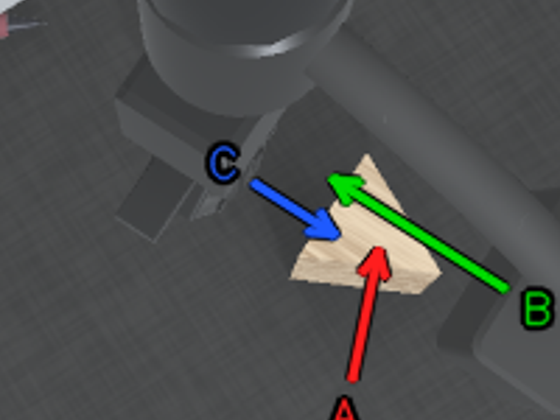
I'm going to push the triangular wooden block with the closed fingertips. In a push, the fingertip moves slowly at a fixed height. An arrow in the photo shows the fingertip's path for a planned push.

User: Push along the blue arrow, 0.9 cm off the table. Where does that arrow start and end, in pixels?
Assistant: From [255, 183] to [333, 234]

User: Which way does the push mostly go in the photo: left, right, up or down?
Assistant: right

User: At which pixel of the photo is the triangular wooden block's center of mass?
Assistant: [360, 240]

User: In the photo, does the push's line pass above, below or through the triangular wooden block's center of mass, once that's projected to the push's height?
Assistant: Through it

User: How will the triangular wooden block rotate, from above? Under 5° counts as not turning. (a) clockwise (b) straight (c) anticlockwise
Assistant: b
